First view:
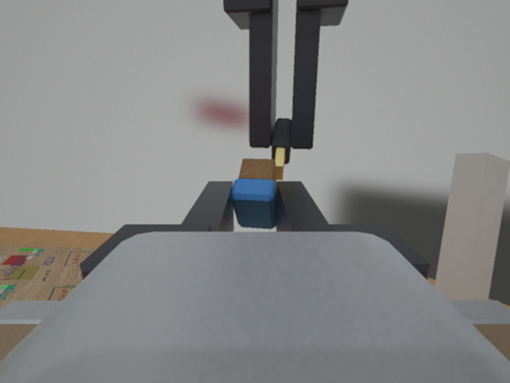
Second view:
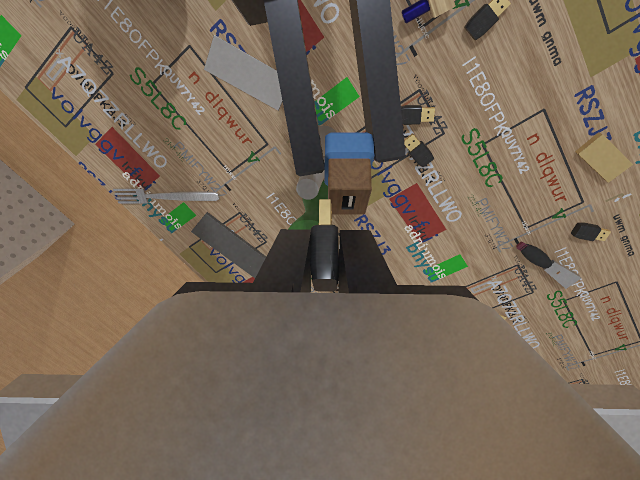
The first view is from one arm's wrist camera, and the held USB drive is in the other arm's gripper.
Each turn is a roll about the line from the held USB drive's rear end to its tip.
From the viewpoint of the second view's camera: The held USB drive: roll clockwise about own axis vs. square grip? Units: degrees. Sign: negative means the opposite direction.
-3
